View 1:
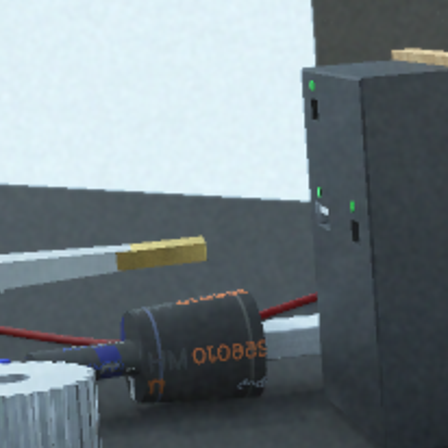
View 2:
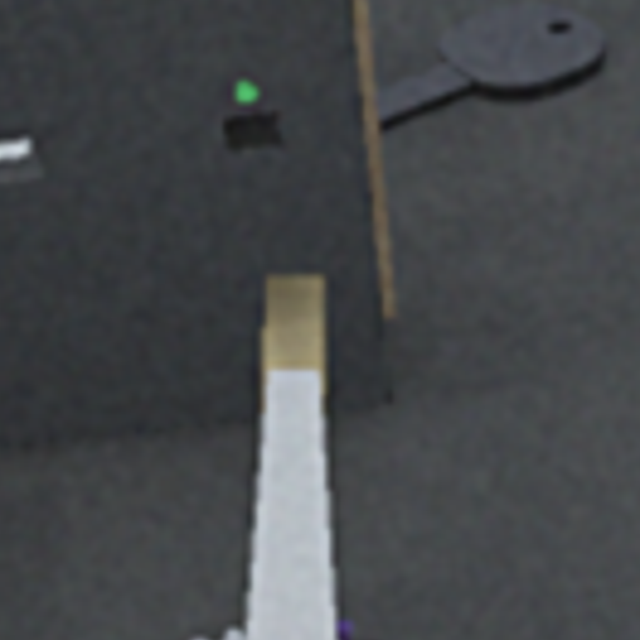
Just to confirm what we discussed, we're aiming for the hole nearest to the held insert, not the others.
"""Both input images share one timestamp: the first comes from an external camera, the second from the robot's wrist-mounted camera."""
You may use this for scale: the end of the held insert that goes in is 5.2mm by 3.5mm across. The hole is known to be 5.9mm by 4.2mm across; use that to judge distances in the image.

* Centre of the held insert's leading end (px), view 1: (204, 248)
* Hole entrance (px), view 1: (355, 232)
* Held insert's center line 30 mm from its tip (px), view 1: (45, 266)
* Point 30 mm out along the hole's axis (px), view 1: (200, 247)
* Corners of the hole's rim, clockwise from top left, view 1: (351, 219), (358, 223), (359, 245), (352, 241)
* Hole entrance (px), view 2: (252, 132)
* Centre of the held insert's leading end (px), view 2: (294, 290)
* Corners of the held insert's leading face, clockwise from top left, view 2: (266, 275), (322, 275), (321, 305), (267, 304)
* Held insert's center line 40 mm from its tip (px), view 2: (291, 604)
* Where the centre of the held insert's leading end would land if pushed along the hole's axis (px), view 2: (283, 127)
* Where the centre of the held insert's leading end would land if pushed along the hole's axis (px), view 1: (359, 233)
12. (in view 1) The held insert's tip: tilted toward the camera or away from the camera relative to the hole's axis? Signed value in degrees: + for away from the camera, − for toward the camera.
-3
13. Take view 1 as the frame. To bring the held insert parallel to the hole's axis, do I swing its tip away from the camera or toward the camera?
Away
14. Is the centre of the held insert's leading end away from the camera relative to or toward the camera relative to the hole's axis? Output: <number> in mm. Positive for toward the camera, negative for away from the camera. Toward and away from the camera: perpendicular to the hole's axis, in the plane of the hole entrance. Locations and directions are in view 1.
+3
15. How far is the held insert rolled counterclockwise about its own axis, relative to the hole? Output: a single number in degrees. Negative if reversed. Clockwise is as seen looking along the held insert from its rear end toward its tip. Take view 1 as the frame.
-7
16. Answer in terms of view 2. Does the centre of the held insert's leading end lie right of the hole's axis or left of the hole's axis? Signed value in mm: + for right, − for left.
+3
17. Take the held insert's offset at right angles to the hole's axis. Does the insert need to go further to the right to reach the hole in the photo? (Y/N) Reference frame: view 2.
N
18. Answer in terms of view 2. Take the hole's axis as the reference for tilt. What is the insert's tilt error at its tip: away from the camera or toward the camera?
The tip is off by 2° toward the camera.
